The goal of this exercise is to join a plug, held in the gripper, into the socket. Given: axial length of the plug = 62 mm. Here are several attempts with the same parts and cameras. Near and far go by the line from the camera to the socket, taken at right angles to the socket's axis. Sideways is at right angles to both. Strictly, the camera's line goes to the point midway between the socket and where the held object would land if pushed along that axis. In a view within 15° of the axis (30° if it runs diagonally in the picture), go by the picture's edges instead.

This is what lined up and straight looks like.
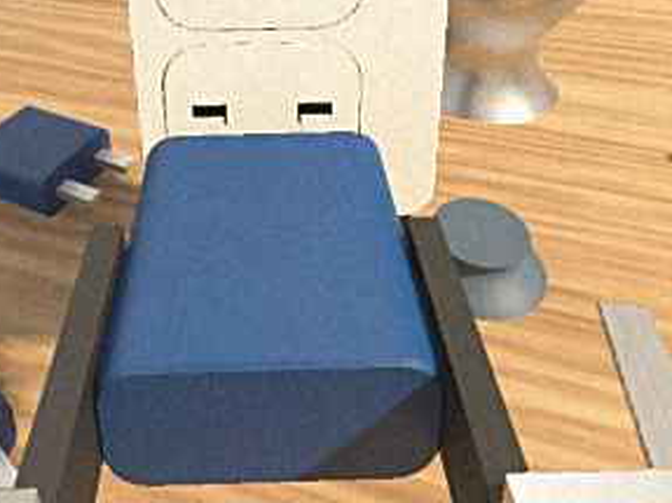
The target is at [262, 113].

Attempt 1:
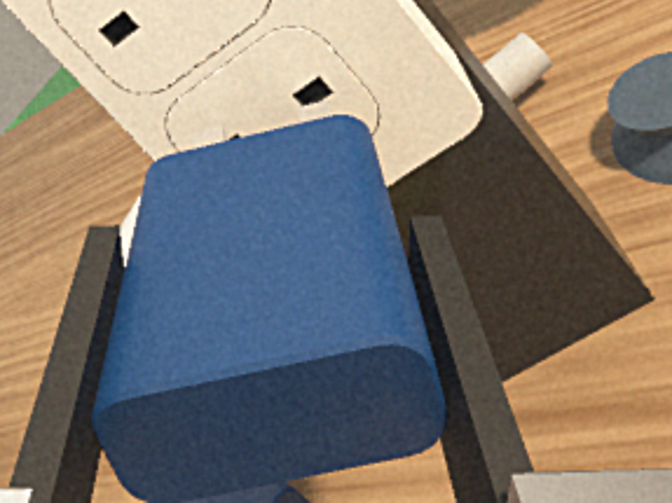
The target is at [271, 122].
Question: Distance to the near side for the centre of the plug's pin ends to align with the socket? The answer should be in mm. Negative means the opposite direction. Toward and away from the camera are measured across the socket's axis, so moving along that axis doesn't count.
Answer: -2.0

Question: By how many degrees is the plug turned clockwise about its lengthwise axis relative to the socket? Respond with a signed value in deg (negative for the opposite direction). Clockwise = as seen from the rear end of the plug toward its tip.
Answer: 23.9

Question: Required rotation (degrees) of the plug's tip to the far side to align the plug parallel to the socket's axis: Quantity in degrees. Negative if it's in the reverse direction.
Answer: 3.1

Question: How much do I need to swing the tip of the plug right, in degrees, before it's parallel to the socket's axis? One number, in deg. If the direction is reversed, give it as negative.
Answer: 3.3

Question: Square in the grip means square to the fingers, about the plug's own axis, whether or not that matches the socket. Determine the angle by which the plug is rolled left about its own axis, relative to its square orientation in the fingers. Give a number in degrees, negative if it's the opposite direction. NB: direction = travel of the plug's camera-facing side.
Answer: 14.0
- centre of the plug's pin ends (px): [262, 123]
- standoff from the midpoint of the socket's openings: 3.8 mm

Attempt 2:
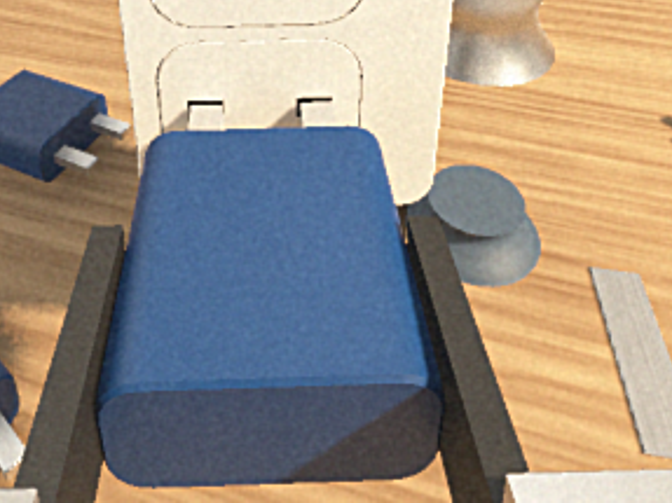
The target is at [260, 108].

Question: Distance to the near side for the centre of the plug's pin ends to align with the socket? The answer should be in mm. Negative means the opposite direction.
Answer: 0.0

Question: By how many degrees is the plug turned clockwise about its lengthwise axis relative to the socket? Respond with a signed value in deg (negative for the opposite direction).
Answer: 0.0

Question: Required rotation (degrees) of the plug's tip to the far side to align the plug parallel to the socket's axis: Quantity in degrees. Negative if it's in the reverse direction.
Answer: -0.4

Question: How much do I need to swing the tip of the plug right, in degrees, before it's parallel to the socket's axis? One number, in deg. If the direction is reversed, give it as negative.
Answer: -0.1

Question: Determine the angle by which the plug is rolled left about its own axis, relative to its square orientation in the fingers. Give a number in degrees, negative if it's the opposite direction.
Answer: 0.0
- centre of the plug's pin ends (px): [261, 110]
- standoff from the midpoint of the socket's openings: 0.5 mm

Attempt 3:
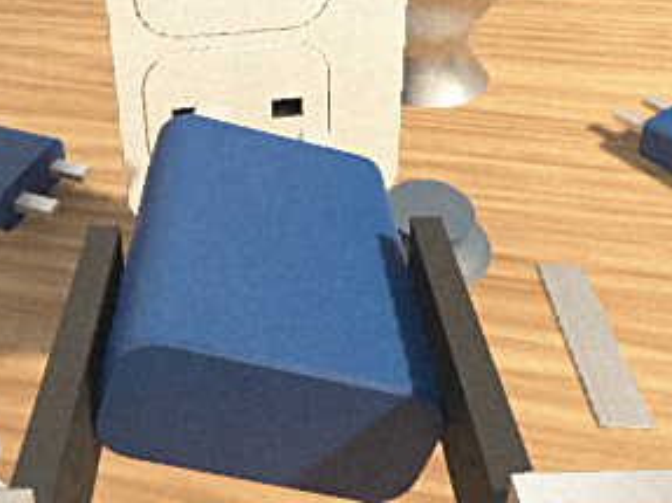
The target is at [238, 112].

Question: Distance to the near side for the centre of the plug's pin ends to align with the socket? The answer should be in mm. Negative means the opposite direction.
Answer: -3.7

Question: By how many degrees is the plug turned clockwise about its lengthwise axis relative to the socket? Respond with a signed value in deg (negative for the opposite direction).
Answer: 18.1

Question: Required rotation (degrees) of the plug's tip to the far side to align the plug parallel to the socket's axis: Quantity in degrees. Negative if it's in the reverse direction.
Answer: -1.3

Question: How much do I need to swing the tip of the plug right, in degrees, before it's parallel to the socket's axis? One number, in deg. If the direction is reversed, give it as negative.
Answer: -6.7

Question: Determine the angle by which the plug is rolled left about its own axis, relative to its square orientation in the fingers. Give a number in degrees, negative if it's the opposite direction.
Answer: -18.1
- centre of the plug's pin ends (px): [262, 123]
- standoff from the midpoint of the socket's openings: 11.0 mm

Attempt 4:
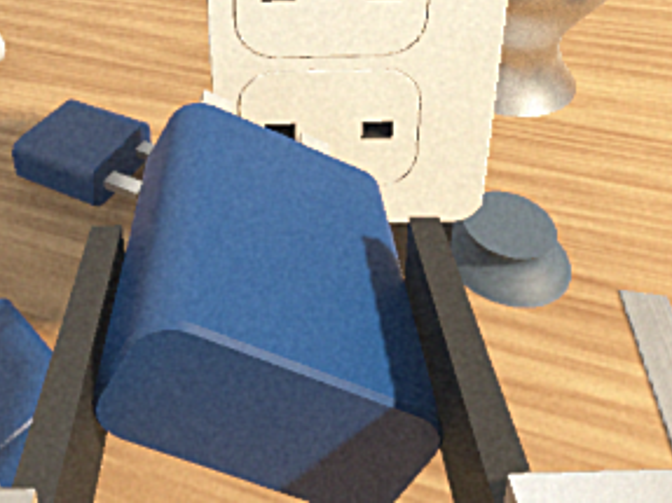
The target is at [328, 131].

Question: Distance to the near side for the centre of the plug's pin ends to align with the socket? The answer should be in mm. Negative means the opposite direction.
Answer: -12.9

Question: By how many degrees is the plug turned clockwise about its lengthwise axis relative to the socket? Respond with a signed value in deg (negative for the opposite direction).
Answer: 28.7

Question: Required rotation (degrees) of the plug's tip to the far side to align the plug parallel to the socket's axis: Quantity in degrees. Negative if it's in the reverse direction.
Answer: -2.2

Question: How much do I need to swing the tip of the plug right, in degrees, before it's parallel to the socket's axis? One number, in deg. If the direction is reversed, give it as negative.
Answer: 0.3

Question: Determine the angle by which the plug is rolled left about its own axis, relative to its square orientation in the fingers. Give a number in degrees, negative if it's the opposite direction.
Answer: -28.7
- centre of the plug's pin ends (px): [262, 123]
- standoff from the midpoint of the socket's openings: 12.1 mm

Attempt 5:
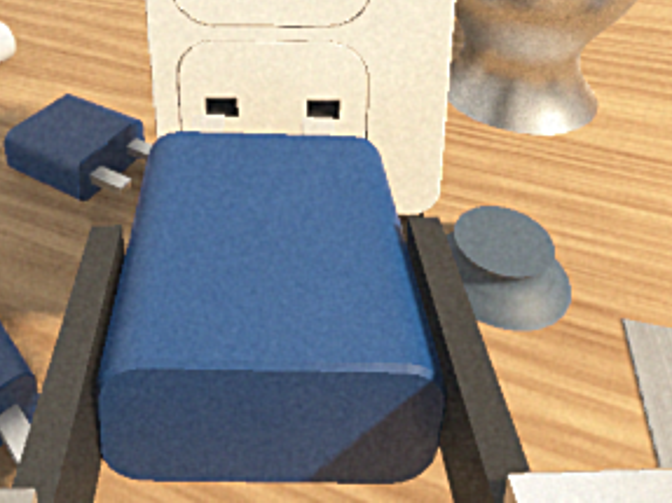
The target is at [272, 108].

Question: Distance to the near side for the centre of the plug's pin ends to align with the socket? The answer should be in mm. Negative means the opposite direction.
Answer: -1.7

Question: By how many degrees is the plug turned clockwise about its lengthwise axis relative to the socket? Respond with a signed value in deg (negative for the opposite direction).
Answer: 3.7

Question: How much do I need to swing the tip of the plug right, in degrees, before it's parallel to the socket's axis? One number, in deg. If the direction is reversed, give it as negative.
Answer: 4.8

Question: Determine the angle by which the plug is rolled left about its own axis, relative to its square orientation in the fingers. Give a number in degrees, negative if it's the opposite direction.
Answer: -3.7
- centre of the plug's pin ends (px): [262, 123]
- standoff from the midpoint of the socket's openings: 8.2 mm

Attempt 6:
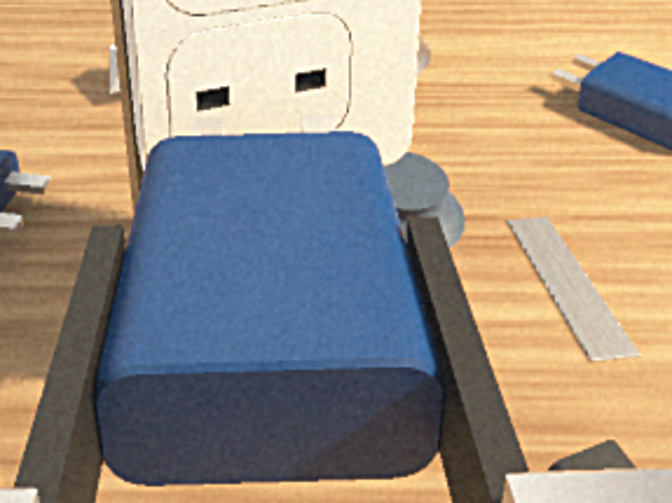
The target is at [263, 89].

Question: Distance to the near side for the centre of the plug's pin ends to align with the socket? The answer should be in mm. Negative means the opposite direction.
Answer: 1.4

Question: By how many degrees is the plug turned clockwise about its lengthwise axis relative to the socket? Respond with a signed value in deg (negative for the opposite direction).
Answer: 0.0

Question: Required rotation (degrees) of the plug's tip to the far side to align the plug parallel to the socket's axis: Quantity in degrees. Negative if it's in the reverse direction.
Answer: -6.9

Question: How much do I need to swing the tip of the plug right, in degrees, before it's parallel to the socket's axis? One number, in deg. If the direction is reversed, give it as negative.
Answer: -14.8

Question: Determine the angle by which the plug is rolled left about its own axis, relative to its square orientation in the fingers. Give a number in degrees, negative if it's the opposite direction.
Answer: 0.0
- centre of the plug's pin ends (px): [262, 123]
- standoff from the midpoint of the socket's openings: 8.0 mm

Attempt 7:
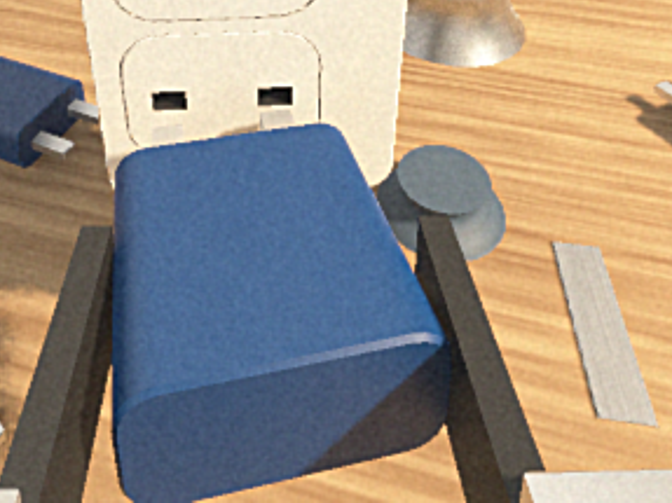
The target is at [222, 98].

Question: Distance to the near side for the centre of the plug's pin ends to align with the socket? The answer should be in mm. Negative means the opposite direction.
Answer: 2.5

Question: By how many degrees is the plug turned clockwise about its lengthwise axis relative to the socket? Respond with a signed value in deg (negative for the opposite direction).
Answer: 0.0

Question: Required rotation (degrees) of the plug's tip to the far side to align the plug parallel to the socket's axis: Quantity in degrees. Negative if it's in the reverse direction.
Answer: -6.9

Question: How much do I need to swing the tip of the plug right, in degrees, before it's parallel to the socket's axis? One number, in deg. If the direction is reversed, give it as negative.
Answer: 8.3

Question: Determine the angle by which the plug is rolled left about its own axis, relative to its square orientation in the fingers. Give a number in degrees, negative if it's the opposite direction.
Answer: 0.6
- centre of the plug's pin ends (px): [221, 125]
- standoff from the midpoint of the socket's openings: 5.2 mm
